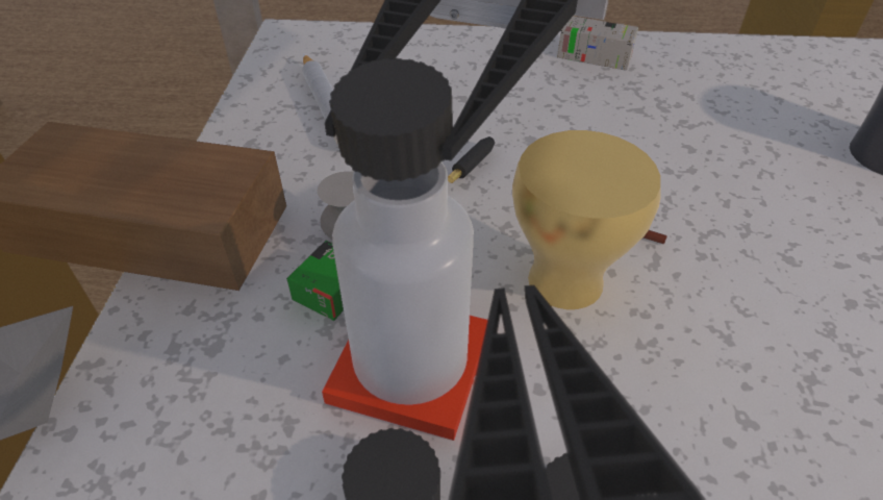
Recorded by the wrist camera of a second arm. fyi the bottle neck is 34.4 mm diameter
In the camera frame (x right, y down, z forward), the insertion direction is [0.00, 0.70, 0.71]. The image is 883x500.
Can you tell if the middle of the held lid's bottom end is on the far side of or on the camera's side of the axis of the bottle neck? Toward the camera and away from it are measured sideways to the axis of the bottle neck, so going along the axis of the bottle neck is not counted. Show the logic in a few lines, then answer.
Bottom at (396,140), bottle neck at (400,174)
Gap along the axis ≈ 12.9 mm
Pushed straight on, it lands at (397,169)
Its miss has a component of 4.7 px away from the camera
Scale that way ≈ 1.74 px/mm
Offset = 4.7 / 1.74 = 2.7 mm
Answer: far side

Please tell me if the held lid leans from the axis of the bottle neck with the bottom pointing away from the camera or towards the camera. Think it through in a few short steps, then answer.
If it were straight, the held lid would be seen about 54° from end-on
It's seen about 48° from end-on
Its top leans 54 - 48 = 6° towards the camera, so its bottom points away from the camera
Answer: away

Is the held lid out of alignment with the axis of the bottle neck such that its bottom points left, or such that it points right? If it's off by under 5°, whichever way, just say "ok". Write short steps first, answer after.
Bottom at (396,140)
10 mm back along its center line: (393,117)
If it were straight, that would be at (394,116)
The difference has a component of 1.3 px left
At about 2.98 px/mm, that's 1.3 / 2.98 = 0.4 mm
Its top leans asin(0.4 / 10) = 2° that way, so its bottom points right
Answer: ok

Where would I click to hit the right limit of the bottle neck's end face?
(445,172)

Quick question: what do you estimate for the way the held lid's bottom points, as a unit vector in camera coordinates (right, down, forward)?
[0.03, 0.62, 0.78]
